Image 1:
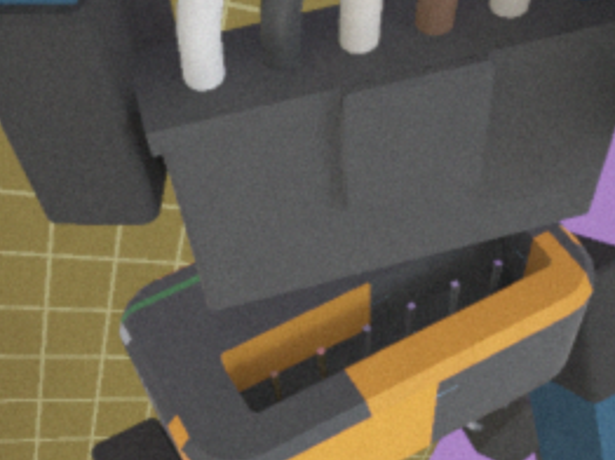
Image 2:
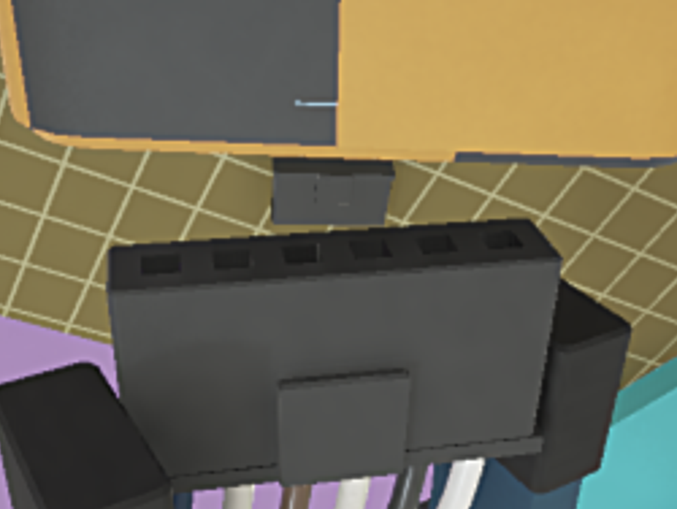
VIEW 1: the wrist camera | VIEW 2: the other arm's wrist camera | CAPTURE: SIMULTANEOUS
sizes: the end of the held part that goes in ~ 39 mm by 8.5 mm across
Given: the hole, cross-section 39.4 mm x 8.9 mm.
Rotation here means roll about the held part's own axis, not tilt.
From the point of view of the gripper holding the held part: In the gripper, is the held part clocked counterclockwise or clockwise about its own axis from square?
Counterclockwise
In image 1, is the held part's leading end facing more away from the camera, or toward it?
Away
